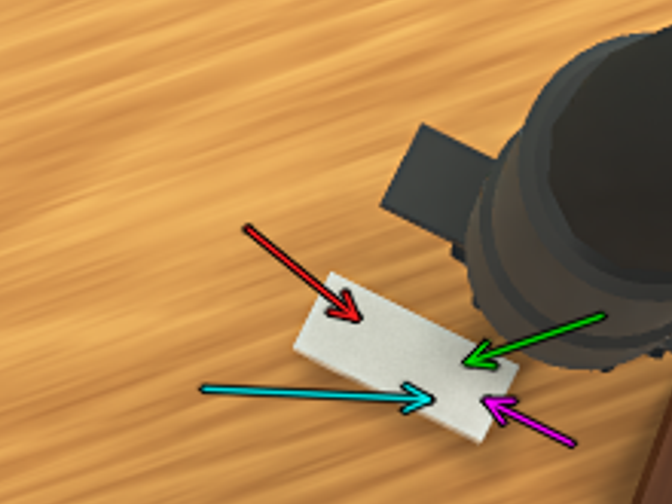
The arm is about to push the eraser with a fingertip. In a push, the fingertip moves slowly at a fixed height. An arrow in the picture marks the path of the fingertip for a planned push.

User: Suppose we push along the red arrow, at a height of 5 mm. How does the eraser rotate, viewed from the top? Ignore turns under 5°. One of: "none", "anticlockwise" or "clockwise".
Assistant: none
